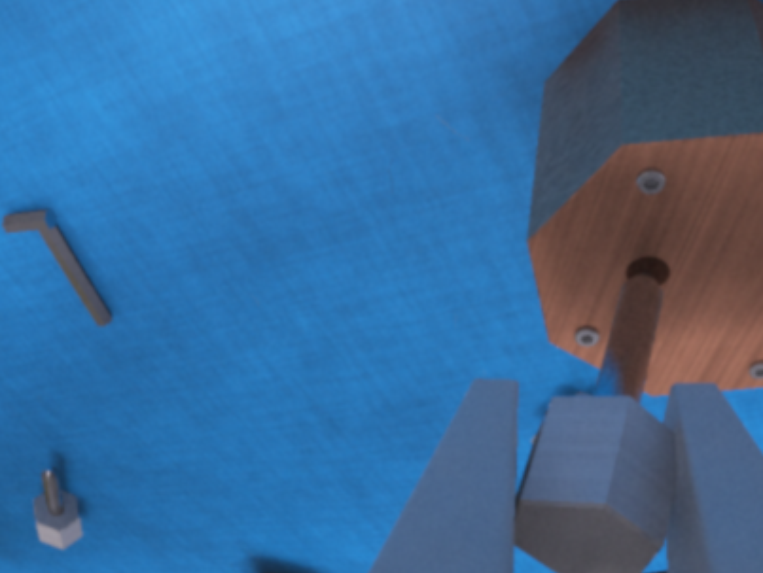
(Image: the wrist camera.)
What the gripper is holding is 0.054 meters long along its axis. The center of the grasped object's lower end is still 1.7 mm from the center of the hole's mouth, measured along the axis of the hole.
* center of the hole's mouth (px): (648, 272)
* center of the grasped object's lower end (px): (646, 276)
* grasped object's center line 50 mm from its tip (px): (586, 521)
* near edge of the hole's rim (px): (647, 256)
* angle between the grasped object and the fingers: 13 degrees
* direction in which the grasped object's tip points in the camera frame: [0.24, -0.59, 0.77]
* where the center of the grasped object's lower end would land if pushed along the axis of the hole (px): (645, 269)
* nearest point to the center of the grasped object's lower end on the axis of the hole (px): (648, 279)
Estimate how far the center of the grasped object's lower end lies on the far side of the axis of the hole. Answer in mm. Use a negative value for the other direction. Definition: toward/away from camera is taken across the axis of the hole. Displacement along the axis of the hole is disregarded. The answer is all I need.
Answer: -0.8
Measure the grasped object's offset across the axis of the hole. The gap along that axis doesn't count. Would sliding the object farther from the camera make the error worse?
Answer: No
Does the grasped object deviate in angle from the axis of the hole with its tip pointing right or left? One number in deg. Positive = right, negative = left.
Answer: +10
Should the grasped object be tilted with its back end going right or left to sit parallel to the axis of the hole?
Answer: right
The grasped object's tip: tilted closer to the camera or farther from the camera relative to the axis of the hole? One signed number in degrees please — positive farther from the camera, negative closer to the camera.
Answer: +1
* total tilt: 10 degrees
